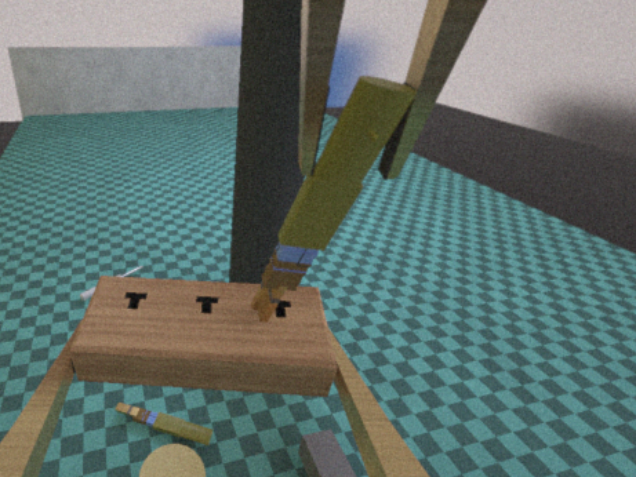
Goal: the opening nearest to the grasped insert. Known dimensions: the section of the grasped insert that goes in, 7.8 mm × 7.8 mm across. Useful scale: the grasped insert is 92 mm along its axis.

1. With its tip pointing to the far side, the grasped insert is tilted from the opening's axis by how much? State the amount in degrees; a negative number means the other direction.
+3
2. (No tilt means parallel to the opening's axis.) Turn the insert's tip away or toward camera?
toward
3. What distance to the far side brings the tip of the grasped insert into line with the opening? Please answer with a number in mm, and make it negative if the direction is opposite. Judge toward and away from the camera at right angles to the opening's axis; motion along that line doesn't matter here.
+6.2
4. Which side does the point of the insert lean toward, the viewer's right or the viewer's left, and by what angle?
The viewer's left, 14°
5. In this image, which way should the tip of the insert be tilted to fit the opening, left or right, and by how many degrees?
Right, 14 degrees
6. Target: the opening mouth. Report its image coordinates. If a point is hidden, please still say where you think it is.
(280, 308)
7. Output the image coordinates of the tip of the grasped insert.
(261, 313)
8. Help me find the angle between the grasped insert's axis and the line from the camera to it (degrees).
41 degrees
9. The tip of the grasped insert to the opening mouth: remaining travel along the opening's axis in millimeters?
2.0 mm
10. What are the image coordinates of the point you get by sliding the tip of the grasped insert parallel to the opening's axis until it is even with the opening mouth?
(261, 317)
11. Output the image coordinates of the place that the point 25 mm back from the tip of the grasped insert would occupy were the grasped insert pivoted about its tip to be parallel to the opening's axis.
(268, 264)
